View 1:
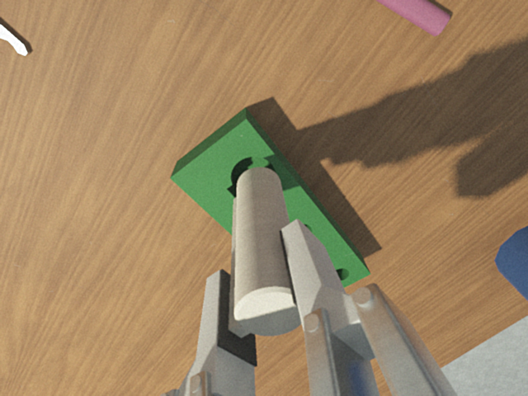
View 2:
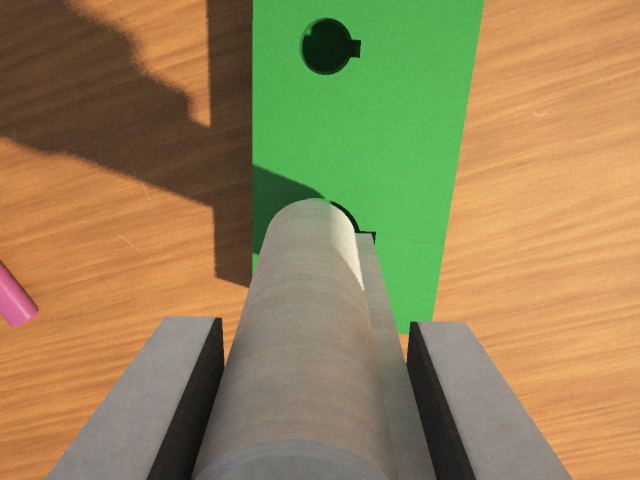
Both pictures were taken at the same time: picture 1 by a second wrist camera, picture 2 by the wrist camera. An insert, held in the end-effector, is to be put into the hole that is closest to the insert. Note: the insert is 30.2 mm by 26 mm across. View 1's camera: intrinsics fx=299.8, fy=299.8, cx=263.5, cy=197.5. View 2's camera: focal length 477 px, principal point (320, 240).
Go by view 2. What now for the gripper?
Move the insert 0.0014 m to the right and 0.0030 m further from the camera. Then push it straight in.
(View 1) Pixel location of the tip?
(259, 185)
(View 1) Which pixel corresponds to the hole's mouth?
(253, 177)
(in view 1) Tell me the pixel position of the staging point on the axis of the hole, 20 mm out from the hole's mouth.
(254, 194)
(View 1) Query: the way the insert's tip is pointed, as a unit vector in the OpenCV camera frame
[-0.07, -0.53, 0.84]
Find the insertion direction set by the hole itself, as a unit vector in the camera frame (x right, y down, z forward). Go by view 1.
[-0.07, -0.53, 0.84]
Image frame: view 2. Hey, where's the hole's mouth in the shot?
(315, 242)
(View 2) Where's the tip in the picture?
(310, 241)
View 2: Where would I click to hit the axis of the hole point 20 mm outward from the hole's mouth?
(314, 270)
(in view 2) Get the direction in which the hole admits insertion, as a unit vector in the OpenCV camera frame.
[0.01, -0.37, 0.93]
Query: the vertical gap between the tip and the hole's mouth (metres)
0.0074 m
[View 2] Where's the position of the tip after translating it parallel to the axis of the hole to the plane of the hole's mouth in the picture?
(311, 232)
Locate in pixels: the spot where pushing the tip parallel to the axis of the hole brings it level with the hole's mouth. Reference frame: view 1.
(258, 179)
